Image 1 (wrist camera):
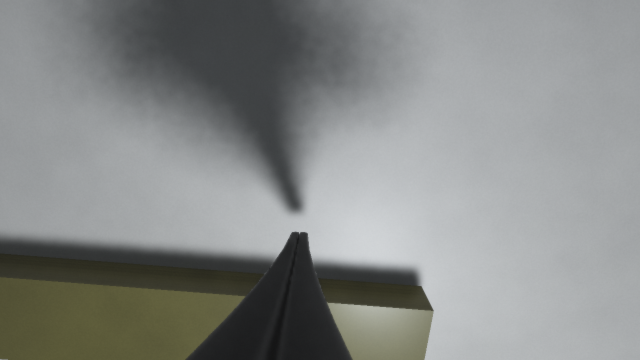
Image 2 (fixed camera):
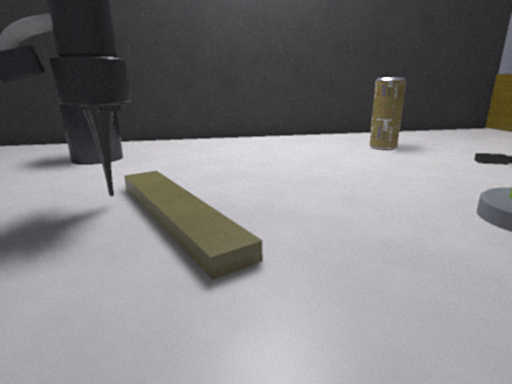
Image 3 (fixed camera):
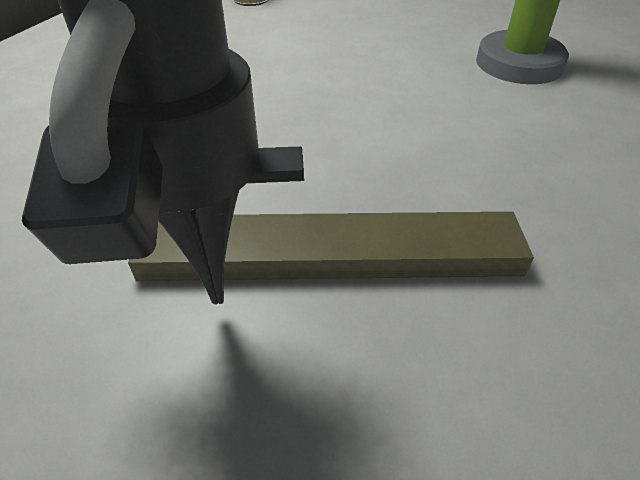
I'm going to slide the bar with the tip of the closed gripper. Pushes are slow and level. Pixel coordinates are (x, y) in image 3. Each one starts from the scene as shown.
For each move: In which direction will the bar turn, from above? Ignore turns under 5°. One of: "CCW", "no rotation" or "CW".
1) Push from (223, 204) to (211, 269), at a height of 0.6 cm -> CCW
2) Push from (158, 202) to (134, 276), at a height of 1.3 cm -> CCW
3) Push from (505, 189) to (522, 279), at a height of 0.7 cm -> CW
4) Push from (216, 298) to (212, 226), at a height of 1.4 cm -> CW
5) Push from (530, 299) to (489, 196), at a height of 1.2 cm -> CCW
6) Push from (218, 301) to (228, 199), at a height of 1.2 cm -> CW
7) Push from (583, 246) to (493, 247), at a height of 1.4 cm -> no rotation
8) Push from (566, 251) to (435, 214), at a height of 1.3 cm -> CCW
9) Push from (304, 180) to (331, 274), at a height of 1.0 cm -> CCW
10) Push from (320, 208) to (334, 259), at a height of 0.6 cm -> no rotation
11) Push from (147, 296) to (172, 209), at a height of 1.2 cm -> CW
